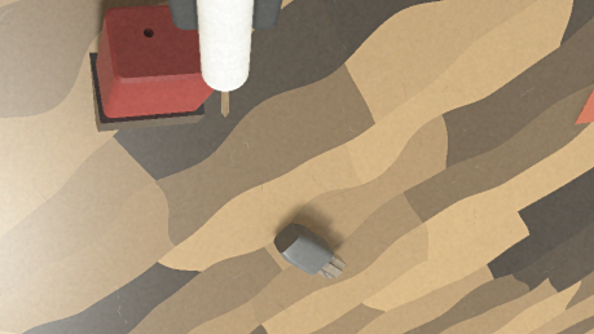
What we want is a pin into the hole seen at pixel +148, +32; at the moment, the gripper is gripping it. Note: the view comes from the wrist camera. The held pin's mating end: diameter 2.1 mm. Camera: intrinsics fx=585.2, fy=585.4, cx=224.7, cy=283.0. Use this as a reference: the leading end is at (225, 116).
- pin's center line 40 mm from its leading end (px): (225, 20)
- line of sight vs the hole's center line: 22°
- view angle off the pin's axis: 28°
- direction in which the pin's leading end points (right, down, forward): [0.00, 0.22, 0.98]
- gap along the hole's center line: 6 mm
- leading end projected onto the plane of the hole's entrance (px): (219, 121)
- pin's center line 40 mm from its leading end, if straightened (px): (277, 71)
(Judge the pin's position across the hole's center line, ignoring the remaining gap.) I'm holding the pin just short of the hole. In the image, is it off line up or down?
down
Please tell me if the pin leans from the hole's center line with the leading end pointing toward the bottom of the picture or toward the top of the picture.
down
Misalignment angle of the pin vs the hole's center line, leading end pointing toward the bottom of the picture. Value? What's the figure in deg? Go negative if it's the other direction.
15
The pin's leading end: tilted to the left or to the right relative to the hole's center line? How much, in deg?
right, 15°
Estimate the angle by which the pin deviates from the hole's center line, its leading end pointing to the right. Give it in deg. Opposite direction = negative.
15
